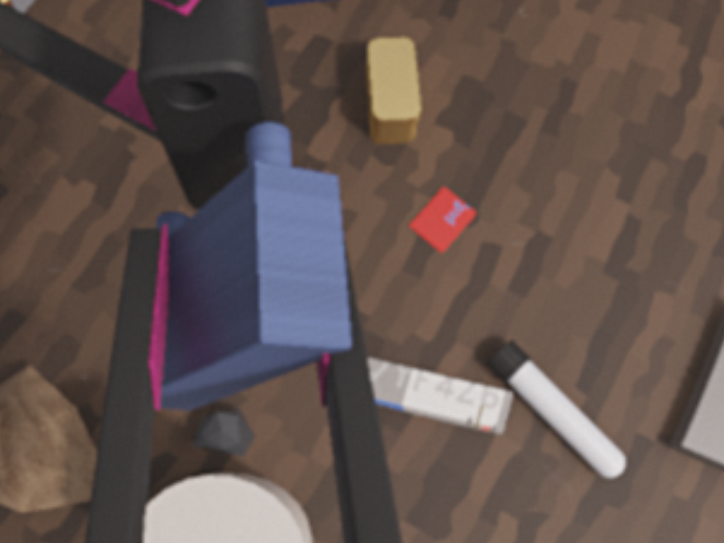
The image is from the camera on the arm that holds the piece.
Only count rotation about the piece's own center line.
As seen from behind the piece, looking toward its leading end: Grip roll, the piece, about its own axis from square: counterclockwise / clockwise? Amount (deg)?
26.2° clockwise
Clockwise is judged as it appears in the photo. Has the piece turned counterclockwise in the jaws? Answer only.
no
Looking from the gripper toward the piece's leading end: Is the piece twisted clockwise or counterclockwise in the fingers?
clockwise
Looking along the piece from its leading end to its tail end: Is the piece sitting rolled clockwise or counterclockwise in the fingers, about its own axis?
counterclockwise
